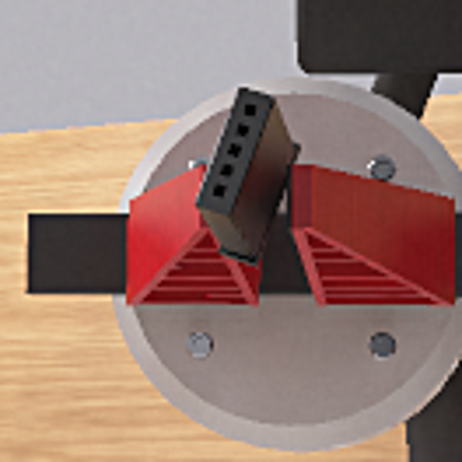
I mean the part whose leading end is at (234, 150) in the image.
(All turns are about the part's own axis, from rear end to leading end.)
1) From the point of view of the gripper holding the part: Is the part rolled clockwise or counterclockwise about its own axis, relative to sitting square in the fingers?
Counterclockwise
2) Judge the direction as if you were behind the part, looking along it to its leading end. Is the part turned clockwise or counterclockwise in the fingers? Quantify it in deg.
Counterclockwise, 18.9°
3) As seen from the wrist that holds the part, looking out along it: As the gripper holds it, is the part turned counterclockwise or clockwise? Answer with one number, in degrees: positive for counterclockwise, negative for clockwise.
18.9
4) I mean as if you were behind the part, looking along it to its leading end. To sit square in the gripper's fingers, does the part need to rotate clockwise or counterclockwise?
Clockwise
